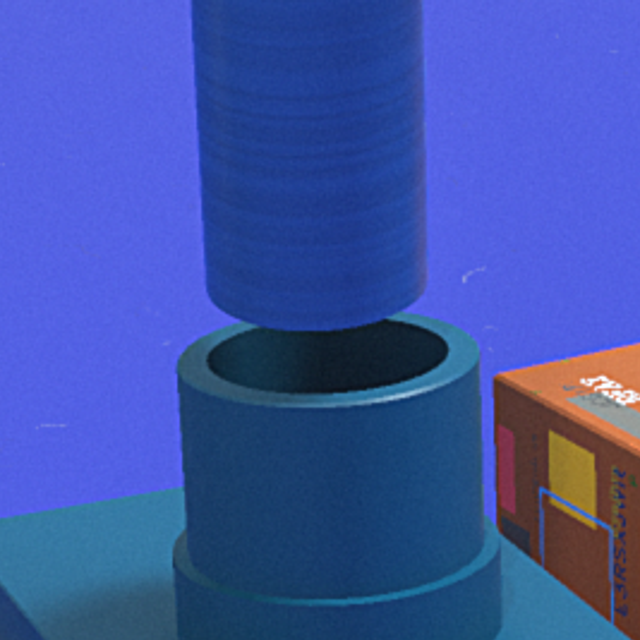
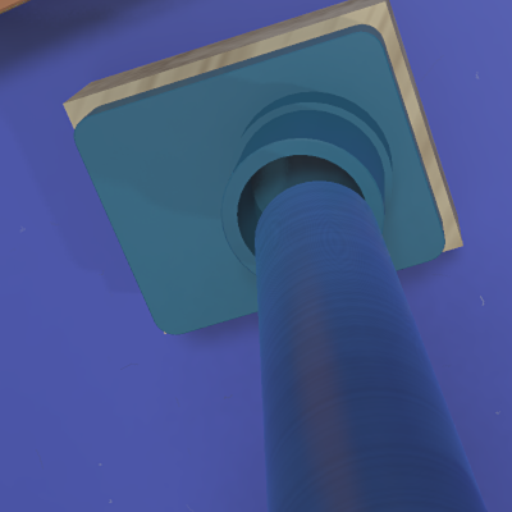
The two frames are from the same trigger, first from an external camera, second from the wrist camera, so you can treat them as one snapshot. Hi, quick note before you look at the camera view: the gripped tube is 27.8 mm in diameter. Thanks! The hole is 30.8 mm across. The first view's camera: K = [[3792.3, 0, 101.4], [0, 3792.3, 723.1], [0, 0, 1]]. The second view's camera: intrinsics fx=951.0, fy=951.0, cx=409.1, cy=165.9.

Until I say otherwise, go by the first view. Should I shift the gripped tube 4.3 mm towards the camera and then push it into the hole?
Not yet. That move goes the wrong way. Swing the gripped tube's rear end 9° away from the camera, pivoting on its tip. Move the gripped tube 4.3 mm away from the camera. Then push it straight in.
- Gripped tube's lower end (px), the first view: (317, 280)
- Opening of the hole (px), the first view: (327, 354)
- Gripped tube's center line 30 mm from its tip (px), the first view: (308, 55)
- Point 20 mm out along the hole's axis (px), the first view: (320, 201)
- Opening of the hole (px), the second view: (302, 217)
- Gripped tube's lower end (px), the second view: (317, 239)
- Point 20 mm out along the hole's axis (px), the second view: (294, 250)
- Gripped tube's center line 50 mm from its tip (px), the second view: (340, 347)
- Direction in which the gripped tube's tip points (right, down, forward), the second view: [-0.17, -0.31, 0.94]
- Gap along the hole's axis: 11.1 mm
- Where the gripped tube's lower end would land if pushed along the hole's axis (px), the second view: (320, 221)
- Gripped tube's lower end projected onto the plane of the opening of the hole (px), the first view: (320, 365)
